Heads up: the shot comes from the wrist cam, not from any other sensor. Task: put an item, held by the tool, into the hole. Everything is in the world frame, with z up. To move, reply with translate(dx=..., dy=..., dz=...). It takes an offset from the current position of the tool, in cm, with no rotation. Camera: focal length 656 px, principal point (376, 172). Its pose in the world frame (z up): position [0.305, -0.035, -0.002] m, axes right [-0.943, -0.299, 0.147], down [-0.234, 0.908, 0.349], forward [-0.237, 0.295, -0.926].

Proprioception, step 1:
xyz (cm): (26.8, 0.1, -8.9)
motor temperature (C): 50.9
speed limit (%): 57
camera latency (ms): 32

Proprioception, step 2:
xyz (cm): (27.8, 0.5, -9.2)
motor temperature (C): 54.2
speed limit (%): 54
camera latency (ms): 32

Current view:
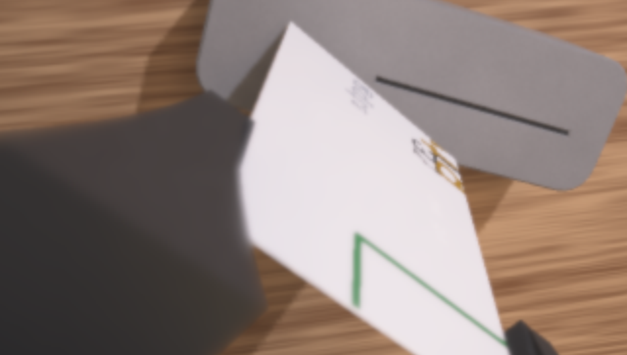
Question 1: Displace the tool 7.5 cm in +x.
translate(dx=7.5, dy=0.0, dz=0.0)
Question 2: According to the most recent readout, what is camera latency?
32 ms
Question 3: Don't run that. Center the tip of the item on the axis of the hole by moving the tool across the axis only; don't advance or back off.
translate(dx=-2.6, dy=-0.3, dz=0.0)
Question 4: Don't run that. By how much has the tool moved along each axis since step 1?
(1.0, 0.4, -0.3)
